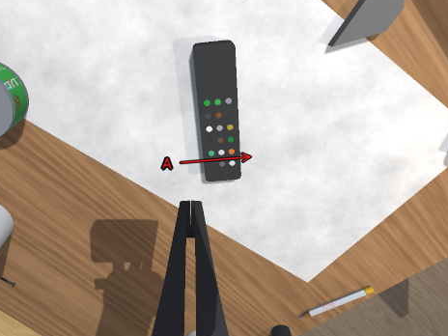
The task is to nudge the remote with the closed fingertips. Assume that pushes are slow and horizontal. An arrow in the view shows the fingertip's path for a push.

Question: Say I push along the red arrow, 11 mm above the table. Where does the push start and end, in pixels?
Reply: From (180, 162) to (250, 156)

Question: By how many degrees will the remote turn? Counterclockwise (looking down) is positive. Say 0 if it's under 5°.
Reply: 34
